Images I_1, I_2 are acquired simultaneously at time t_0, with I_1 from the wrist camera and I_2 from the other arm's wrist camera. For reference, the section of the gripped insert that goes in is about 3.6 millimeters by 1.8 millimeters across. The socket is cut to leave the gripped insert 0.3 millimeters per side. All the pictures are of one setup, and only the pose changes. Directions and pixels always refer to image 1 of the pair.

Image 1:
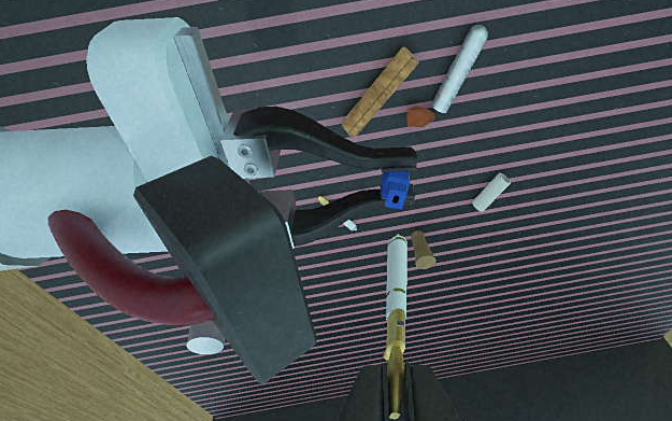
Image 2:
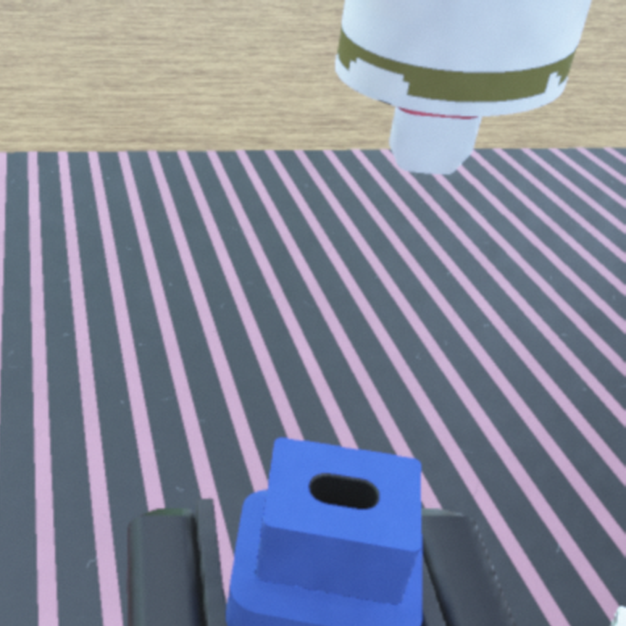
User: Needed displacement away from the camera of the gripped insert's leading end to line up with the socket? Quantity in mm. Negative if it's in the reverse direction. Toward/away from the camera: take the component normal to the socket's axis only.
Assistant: -0.1
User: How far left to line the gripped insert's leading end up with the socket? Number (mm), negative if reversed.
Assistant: 0.0
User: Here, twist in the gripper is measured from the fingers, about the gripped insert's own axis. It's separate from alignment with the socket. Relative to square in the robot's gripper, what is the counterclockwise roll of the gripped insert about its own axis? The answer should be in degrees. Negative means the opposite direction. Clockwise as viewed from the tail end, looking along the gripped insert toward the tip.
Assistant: -11
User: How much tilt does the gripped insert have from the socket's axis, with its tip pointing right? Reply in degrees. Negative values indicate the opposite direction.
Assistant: 2
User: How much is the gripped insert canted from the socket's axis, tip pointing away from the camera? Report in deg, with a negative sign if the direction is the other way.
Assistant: 2
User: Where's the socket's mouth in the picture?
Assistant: (395, 199)

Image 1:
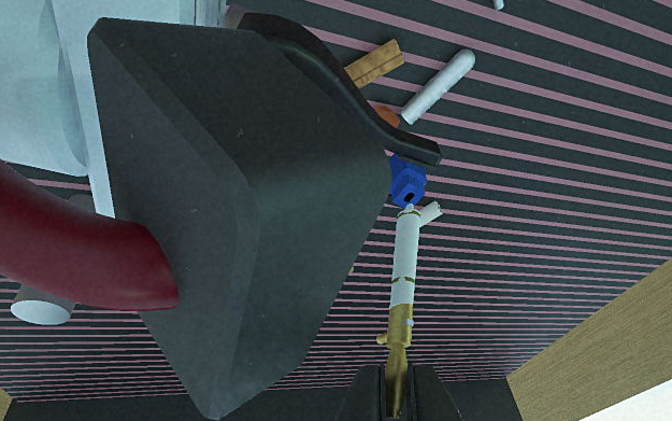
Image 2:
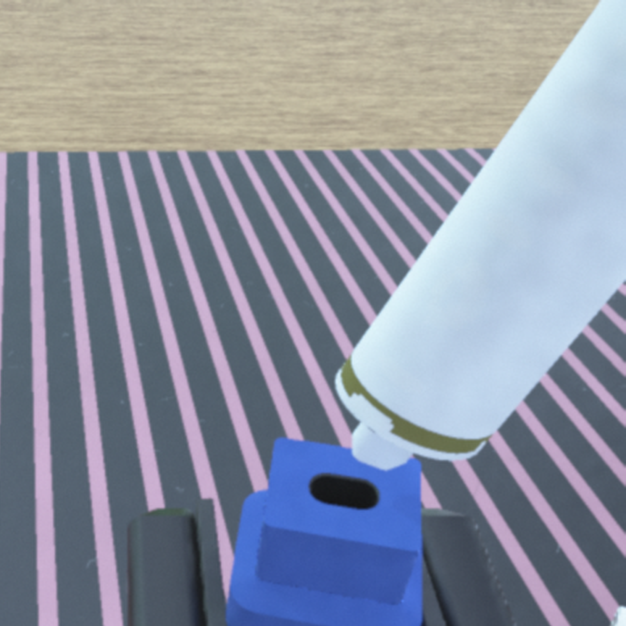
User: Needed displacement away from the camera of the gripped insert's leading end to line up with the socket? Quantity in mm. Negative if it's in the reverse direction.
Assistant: -1.6
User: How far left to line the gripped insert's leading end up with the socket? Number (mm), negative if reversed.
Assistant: -0.2
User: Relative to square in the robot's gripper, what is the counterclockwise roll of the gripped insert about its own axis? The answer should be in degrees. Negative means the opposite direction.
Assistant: -30
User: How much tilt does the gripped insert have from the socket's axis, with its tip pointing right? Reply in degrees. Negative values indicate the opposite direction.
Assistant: 11
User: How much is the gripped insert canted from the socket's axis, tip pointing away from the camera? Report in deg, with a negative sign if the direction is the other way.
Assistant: -15
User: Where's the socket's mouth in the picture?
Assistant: (408, 197)

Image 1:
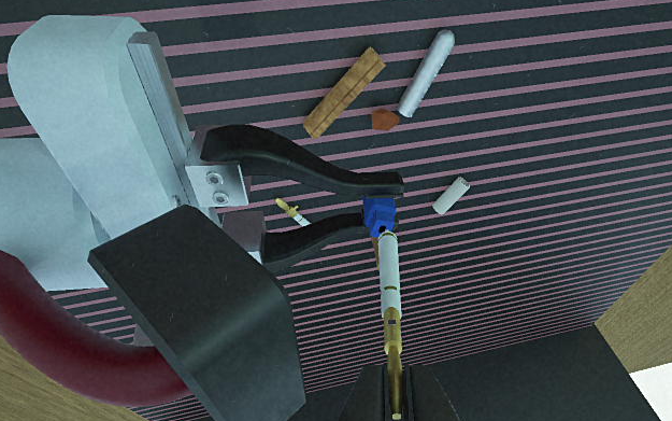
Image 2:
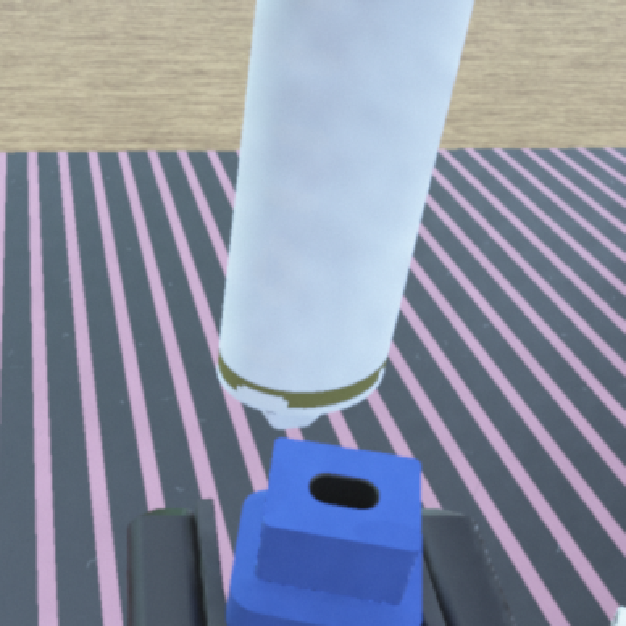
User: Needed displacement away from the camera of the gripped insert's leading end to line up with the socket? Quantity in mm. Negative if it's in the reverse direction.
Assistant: 3.5
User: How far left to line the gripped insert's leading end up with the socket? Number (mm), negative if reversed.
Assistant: 1.7
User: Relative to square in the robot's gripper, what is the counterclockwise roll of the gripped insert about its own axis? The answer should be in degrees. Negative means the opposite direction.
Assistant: 5
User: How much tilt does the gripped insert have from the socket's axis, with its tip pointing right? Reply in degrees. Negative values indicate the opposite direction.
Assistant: 4
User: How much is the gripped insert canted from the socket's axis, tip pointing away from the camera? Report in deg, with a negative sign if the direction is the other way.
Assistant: 2
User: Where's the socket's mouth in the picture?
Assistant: (382, 229)

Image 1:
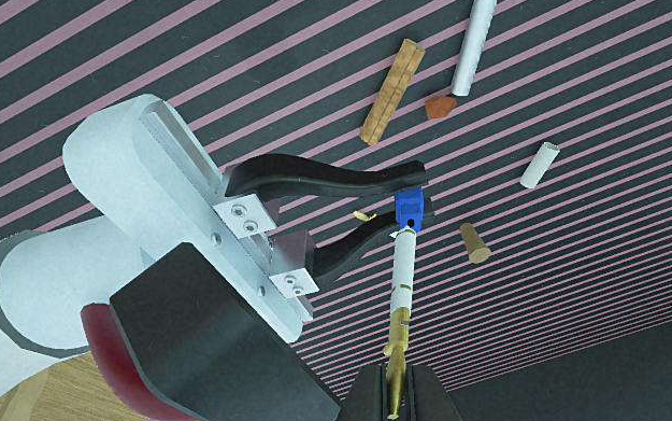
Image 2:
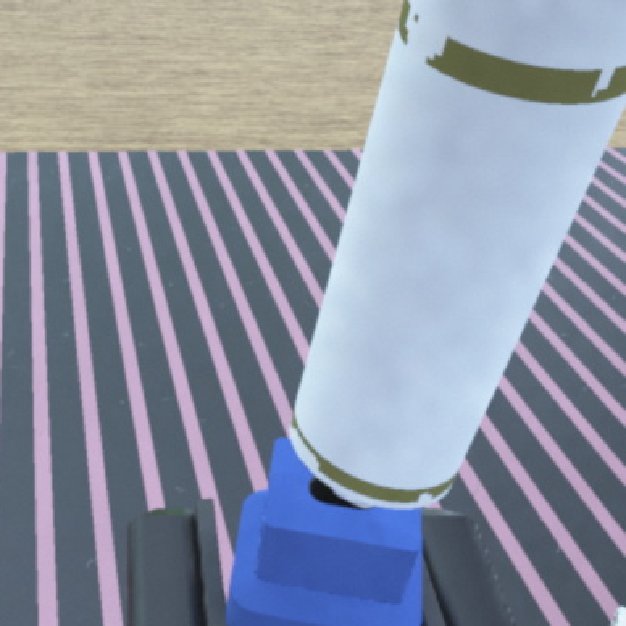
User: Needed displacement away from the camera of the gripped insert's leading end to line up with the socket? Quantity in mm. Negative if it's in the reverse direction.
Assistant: -0.2
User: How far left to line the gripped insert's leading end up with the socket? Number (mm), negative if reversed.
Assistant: -1.9
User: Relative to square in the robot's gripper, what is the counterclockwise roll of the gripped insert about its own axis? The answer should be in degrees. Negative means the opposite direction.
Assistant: -17
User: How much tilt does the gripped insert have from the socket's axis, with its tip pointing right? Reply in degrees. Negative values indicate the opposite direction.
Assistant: 7
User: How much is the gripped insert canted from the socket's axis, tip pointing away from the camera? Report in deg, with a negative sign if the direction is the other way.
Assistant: -1
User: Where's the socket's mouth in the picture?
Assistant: (410, 223)

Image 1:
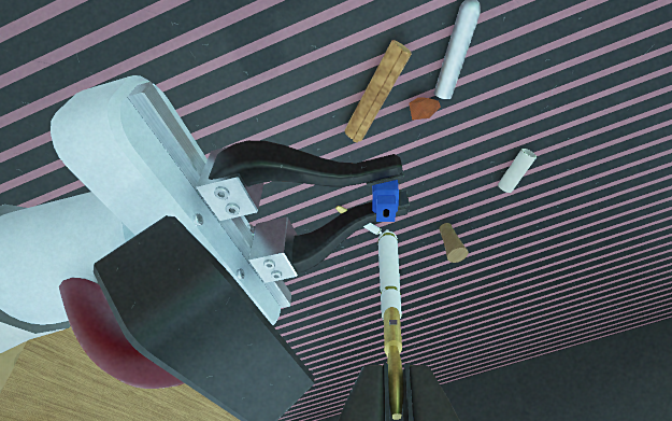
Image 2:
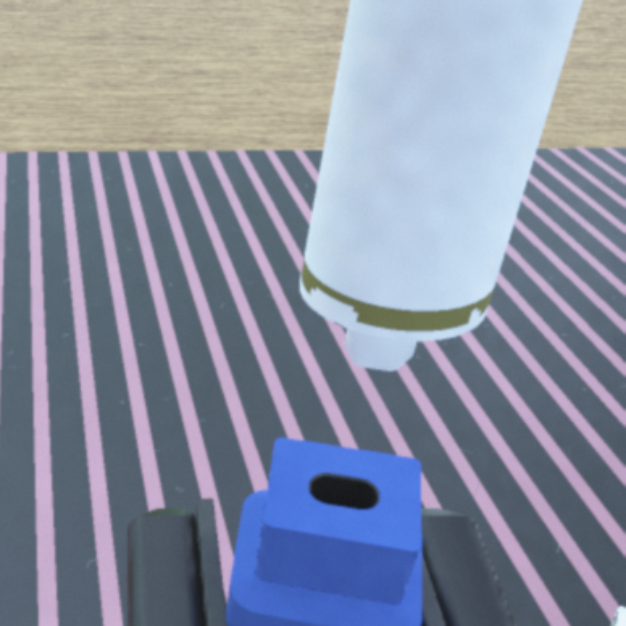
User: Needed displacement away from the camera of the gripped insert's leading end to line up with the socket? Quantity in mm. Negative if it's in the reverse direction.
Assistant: 0.0
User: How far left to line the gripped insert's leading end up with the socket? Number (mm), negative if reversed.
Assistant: 0.0
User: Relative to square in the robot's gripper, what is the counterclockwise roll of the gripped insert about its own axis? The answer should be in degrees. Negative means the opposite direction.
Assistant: 0
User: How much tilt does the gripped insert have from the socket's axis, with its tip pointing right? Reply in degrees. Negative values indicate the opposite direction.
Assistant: 0
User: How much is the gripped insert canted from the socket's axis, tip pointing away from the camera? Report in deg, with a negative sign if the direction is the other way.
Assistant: 0
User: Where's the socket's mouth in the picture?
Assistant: (386, 213)
